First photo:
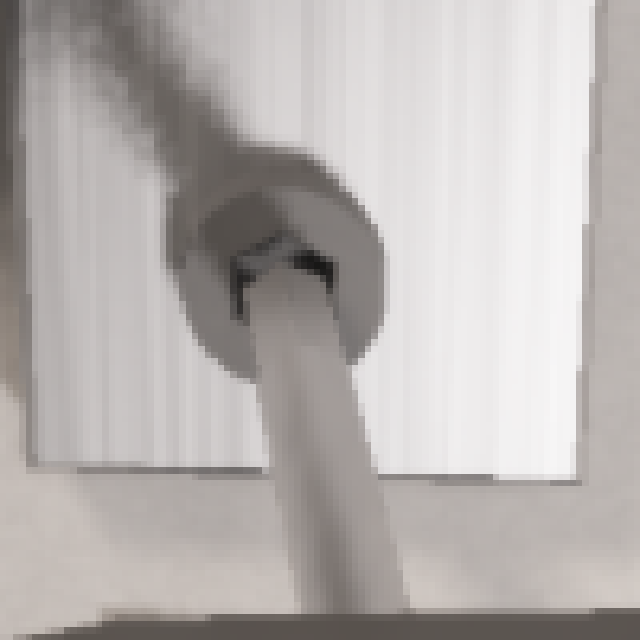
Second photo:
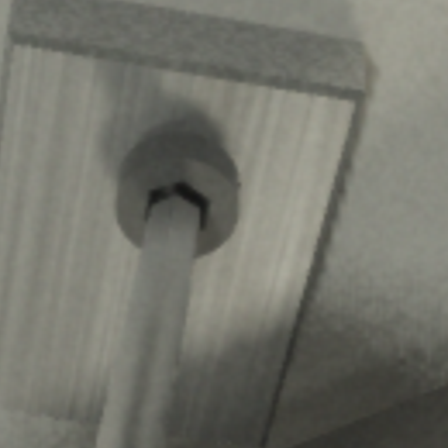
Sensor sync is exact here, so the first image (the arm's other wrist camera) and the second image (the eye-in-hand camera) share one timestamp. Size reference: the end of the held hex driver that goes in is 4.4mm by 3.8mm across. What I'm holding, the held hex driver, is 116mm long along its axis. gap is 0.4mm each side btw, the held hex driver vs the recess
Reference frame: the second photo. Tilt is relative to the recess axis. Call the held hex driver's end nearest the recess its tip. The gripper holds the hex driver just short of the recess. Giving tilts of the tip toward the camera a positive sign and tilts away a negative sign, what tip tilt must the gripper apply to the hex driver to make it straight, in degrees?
+6°
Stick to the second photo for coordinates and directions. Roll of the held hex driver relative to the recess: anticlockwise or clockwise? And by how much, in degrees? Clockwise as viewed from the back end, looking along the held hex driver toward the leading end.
9° anticlockwise
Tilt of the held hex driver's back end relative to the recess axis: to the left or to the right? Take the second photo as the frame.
Left
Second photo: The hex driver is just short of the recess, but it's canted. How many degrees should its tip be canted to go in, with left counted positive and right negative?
+4°
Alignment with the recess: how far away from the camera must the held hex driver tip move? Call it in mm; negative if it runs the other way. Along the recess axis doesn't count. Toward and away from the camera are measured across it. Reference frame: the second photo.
0.2
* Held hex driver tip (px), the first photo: [286, 303]
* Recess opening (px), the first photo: [284, 290]
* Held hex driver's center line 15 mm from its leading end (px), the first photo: [316, 440]
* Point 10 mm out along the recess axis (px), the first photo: [283, 357]
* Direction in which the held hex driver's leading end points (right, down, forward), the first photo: [-0.22, -0.57, 0.79]
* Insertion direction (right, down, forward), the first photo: [-0.14, -0.49, 0.86]
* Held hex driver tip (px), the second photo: [175, 218]
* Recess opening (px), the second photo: [177, 210]
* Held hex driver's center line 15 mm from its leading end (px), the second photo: [155, 321]
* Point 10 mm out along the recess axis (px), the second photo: [173, 289]
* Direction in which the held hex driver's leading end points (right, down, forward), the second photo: [0.10, -0.61, 0.78]
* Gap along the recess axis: 1.4 mm
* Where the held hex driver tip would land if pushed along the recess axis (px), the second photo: [176, 207]
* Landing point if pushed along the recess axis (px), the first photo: [286, 295]
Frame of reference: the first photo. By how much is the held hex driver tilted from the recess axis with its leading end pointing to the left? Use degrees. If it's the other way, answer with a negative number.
5
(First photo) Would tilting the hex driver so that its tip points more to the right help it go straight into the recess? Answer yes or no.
yes
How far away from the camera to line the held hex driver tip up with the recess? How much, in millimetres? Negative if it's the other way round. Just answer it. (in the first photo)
-0.2
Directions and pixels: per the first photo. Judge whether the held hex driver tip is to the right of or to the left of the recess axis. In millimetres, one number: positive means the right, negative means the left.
0.1
